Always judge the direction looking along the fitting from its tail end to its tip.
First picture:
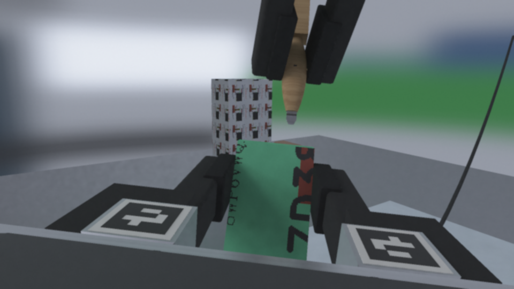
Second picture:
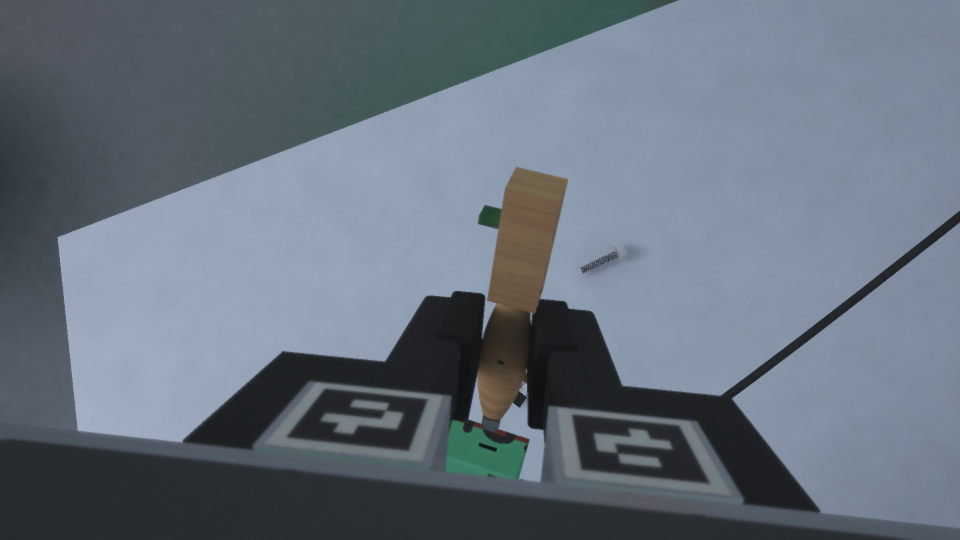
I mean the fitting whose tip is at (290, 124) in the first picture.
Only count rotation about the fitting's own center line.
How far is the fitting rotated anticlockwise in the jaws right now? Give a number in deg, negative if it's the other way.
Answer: -10
